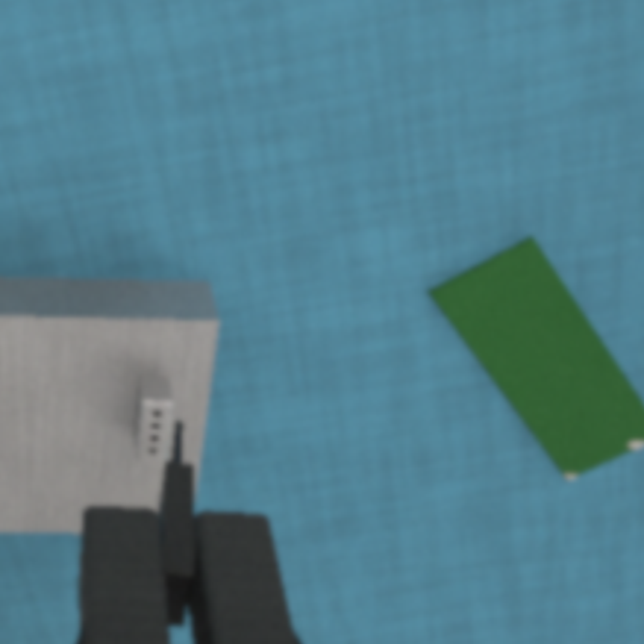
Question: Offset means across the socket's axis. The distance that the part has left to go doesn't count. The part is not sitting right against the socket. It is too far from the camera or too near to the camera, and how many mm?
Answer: Too near to the camera, by 13.5 mm.
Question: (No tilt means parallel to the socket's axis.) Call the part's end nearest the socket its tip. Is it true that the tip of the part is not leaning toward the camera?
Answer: No
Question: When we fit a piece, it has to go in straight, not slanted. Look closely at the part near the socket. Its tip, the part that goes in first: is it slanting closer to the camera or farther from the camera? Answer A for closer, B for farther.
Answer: A
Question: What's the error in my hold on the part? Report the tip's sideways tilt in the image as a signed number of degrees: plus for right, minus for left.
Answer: 9.2°
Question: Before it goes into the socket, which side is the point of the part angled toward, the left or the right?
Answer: It's angled toward the right.
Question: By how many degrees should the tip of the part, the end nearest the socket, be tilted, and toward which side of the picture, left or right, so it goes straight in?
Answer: 9.2° to the left
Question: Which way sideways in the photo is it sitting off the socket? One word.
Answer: right
